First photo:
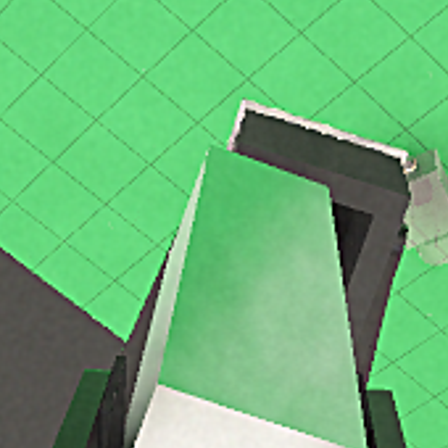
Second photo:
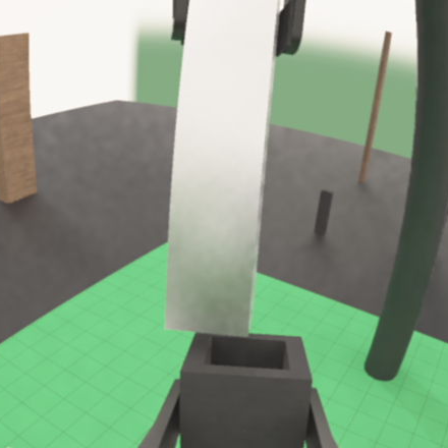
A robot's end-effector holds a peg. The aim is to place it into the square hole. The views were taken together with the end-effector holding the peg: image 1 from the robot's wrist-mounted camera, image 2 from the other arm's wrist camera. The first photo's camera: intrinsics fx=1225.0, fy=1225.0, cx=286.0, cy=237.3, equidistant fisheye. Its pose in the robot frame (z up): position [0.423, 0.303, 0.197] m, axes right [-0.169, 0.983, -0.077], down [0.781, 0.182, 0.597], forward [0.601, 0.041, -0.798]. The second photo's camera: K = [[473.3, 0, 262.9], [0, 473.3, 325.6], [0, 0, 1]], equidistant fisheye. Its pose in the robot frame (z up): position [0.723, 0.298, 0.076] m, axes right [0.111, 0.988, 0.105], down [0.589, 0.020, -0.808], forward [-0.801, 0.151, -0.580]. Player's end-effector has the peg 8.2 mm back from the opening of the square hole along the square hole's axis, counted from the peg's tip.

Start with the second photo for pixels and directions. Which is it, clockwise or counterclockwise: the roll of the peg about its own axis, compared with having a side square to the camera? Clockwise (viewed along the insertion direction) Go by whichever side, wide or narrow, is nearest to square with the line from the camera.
Clockwise
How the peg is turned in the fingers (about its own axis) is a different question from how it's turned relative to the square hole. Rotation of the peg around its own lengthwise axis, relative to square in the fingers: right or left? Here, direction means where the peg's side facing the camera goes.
Left
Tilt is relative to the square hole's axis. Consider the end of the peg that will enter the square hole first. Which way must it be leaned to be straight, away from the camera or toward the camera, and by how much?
Away from the camera, 1.7°
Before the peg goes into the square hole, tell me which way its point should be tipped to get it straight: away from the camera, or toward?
Away
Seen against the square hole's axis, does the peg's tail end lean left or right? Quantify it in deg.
0.9° right
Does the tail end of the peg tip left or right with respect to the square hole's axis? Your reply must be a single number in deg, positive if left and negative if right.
-0.9
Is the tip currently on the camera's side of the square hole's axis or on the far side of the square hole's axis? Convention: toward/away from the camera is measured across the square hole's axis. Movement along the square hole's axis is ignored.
Far side
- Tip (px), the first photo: (247, 222)
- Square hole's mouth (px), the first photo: (297, 251)
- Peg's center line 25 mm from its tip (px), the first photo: (244, 258)
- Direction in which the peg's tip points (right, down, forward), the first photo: [-0.01, -0.31, 0.95]
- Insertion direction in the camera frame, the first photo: [0.02, -0.33, 0.94]
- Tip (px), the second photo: (211, 321)
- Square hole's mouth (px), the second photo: (247, 351)
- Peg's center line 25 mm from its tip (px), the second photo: (216, 252)
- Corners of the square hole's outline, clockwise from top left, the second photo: (211, 336), (285, 340), (290, 370), (203, 364)
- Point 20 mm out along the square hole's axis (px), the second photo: (251, 296)
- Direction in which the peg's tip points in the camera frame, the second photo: [-0.09, 0.96, 0.28]
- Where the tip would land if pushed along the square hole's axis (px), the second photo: (210, 343)
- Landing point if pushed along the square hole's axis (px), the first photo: (249, 210)
